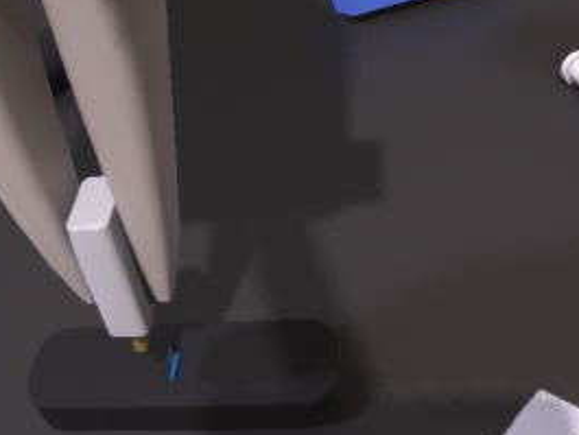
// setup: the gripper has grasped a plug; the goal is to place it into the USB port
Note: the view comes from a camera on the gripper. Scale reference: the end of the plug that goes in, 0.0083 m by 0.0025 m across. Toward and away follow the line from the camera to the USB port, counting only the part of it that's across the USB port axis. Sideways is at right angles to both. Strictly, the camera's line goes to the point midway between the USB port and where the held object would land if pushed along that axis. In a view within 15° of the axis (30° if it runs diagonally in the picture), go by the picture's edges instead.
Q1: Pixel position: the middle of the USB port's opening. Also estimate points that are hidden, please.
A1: [173, 362]
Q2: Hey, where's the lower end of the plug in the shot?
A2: [144, 334]
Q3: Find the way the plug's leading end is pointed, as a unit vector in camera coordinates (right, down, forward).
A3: [0.00, 0.58, 0.82]
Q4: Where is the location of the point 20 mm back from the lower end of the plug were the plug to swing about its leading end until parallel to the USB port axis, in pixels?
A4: [111, 257]
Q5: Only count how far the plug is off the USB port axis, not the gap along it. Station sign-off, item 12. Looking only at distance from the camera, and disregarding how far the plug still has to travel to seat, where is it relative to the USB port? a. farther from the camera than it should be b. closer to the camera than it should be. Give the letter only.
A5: b
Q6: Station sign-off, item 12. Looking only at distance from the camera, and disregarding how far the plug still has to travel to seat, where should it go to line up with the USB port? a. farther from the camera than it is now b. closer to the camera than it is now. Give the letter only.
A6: a
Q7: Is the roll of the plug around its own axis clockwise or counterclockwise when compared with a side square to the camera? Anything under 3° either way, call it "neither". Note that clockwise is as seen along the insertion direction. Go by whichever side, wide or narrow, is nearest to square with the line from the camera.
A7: Clockwise
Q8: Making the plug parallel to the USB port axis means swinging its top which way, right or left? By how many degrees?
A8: 1° left
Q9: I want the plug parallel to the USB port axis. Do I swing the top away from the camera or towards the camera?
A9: Away
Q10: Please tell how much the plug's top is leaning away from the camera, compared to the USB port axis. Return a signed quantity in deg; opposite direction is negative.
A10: -3
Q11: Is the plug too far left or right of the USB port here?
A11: left
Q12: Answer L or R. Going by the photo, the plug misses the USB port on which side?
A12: L
